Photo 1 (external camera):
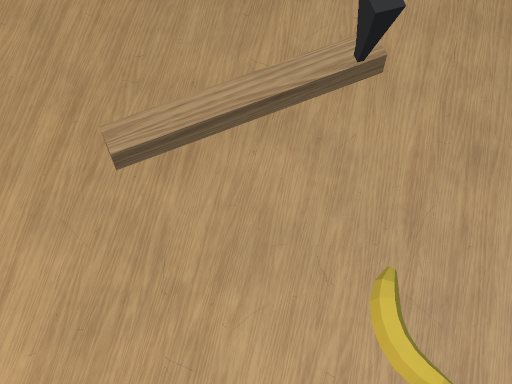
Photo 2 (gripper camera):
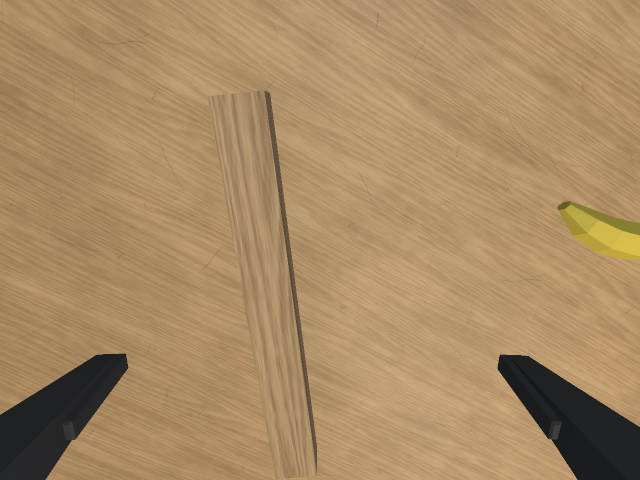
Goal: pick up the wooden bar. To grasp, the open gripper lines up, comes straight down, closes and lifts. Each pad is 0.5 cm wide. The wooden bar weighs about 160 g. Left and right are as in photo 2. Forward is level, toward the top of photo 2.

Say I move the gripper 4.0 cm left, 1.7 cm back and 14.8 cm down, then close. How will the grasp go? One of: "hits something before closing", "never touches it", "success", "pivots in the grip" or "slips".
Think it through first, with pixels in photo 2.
Open fingertips: (173, 249) and (334, 250)
Their height above the table: 1.6 cm
Way in: clear.
The fingers overlap it by 1.4 cm from their tips.
Width at the pads: 3.2 cm
Once gripped, the pads press on it about 10° from head-on.
Weight: about 160 g
Center of mass: (273, 306), 4.2 cm horizontally from the middle of where it's gripped
The pads can hold that.
Answer: success
